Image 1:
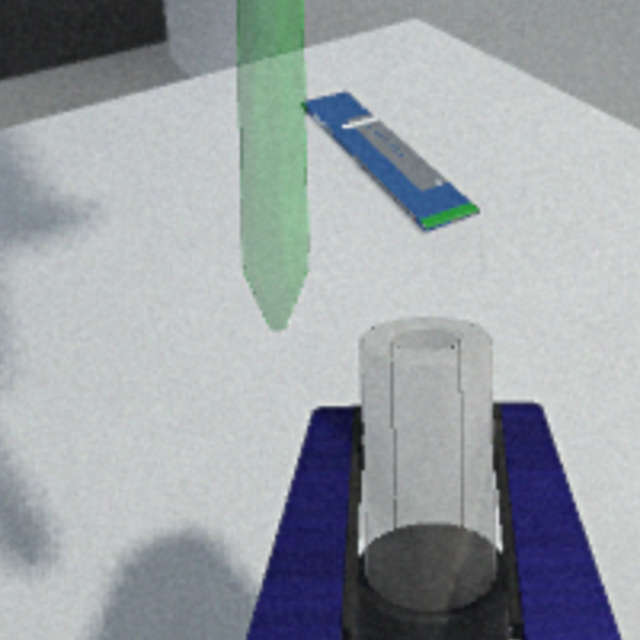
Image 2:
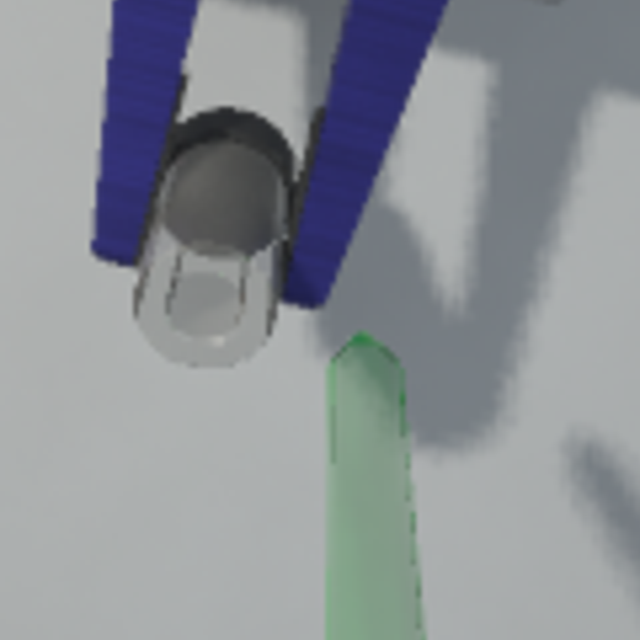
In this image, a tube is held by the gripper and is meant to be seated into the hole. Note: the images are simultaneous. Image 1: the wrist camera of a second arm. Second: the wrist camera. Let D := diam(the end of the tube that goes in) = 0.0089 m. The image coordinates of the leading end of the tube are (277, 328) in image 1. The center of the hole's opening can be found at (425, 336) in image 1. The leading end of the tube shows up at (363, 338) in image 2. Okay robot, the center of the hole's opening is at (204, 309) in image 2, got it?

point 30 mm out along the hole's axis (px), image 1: (420, 117)
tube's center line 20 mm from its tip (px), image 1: (274, 178)
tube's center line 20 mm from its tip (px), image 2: (367, 437)
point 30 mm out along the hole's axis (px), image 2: (179, 459)
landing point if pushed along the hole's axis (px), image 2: (362, 328)
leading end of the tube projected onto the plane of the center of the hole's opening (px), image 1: (278, 346)

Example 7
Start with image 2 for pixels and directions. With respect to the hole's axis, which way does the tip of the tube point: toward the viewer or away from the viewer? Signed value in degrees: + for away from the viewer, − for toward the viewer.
0

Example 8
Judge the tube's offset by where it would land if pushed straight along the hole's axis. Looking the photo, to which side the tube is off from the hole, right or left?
Right

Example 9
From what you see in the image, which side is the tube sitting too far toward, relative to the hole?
The right

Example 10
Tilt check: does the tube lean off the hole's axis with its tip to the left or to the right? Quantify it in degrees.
0°
